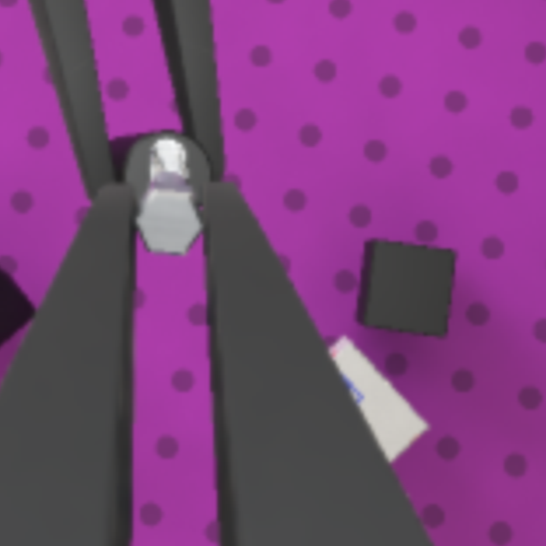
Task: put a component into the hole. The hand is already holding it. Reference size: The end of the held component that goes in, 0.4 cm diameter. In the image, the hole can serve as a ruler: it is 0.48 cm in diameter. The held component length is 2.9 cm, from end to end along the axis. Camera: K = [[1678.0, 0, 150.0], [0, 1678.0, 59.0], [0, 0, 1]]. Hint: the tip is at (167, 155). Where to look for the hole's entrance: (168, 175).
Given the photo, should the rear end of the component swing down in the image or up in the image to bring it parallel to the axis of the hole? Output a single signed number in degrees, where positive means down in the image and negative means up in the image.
-13.0
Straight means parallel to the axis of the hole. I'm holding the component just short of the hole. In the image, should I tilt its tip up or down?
Down
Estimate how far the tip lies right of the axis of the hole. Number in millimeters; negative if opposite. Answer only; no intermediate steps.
-0.6
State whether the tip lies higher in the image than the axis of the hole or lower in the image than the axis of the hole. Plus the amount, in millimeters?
higher, 2.3 mm
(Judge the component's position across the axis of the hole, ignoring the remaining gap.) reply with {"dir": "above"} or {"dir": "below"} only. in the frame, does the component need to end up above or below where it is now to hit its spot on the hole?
{"dir": "below"}
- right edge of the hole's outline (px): (188, 175)
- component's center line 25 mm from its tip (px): (169, 213)
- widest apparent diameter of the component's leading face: 35 px
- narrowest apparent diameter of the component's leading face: 34 px
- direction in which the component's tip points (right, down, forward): [0.01, -0.17, 0.99]
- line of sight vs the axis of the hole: 6.6 degrees
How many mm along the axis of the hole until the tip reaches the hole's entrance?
Hard to tell when looking along the axis: roughly 0 to 9 mm. A side view would settle it.
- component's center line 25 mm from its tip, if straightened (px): (197, 155)
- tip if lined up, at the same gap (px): (173, 175)
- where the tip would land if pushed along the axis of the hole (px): (163, 155)
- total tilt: 14.5 degrees
